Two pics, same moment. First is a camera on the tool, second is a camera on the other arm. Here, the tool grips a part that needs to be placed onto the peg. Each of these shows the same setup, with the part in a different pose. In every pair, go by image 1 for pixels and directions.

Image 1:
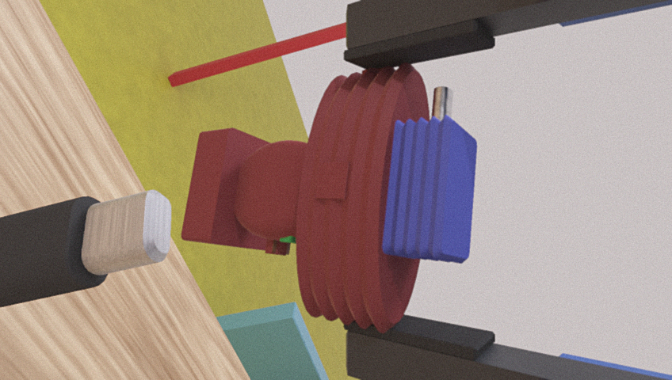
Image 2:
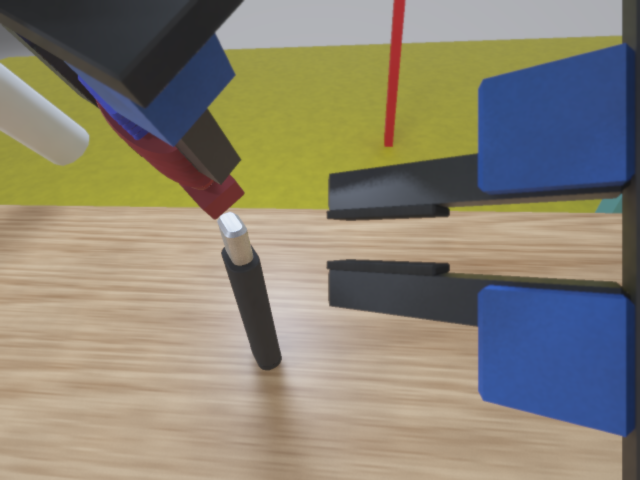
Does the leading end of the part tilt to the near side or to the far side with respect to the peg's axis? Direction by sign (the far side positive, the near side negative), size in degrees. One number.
+29

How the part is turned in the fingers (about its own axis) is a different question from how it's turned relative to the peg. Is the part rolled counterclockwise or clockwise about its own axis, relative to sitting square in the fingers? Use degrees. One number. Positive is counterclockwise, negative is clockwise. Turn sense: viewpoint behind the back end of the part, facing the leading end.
-12

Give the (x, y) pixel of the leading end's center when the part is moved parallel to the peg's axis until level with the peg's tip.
(156, 206)

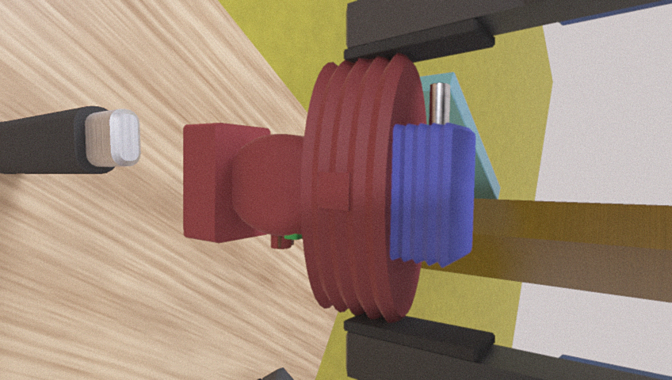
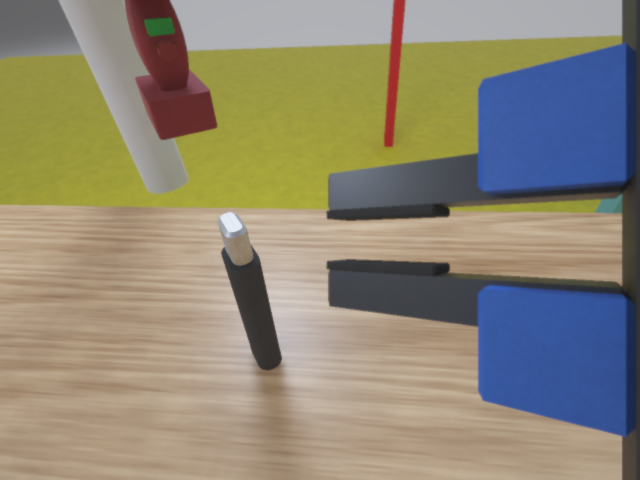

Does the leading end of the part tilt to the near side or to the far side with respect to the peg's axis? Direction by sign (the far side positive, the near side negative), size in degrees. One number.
-1

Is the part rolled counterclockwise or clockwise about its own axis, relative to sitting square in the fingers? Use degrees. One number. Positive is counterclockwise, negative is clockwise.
+2

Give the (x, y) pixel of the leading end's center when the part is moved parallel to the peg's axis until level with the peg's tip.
(101, 178)

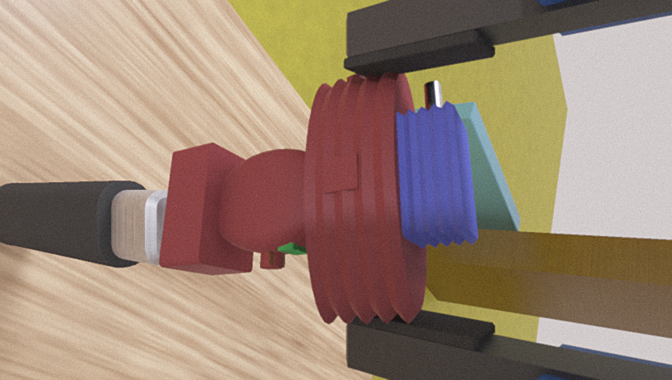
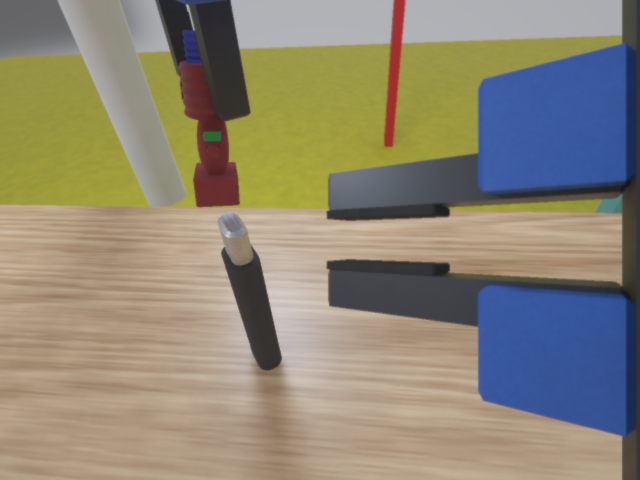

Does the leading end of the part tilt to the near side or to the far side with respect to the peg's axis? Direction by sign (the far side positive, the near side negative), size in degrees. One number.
-10

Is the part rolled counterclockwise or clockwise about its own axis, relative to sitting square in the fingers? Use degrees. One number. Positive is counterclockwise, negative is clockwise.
-16

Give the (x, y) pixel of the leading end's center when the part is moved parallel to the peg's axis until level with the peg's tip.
(162, 213)

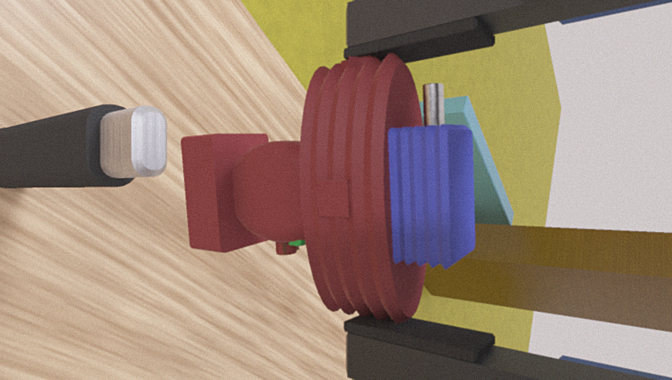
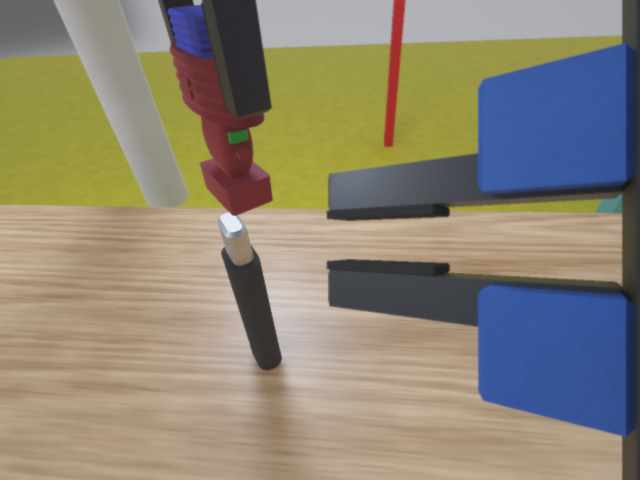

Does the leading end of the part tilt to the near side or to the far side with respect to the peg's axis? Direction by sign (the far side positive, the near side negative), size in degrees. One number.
-1

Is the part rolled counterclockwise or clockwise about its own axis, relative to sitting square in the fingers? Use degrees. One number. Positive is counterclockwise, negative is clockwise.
+6

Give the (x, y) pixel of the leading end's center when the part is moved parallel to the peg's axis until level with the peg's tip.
(165, 189)

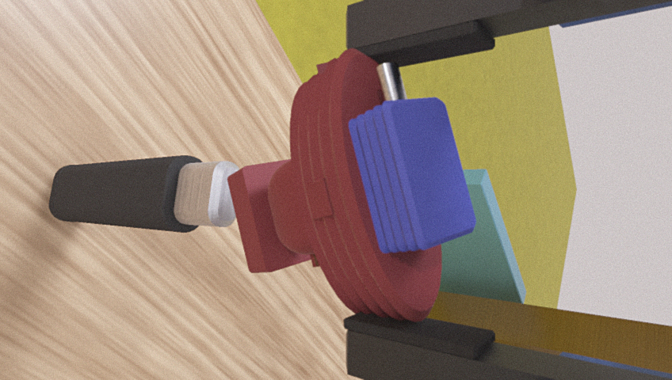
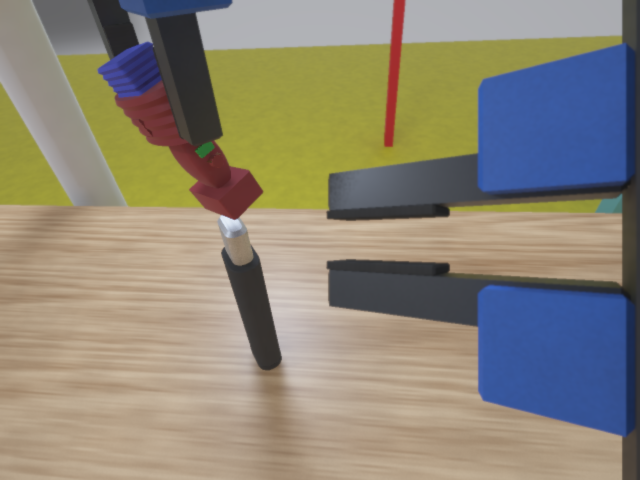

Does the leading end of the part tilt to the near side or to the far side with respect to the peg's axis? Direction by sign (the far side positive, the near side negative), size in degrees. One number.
+19

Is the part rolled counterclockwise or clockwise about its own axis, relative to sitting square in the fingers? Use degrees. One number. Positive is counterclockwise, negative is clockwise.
+10

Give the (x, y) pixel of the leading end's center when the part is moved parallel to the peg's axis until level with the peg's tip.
(232, 216)

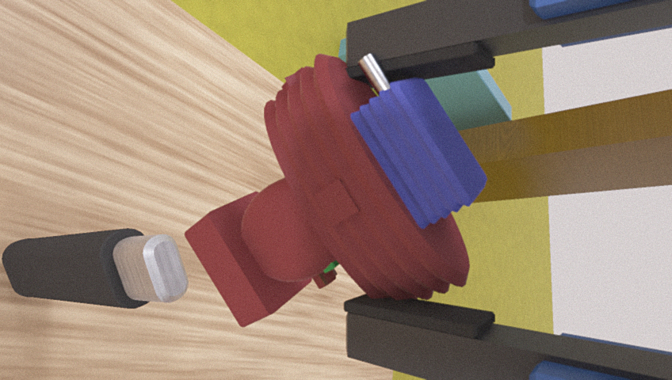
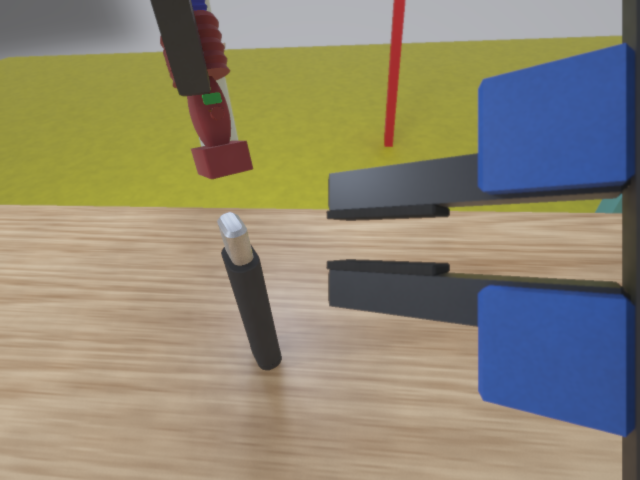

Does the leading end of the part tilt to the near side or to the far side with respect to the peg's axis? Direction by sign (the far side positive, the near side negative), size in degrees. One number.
+5

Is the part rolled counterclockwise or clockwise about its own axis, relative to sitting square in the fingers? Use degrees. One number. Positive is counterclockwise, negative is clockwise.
+19

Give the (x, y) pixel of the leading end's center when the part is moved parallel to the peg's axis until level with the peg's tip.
(179, 265)
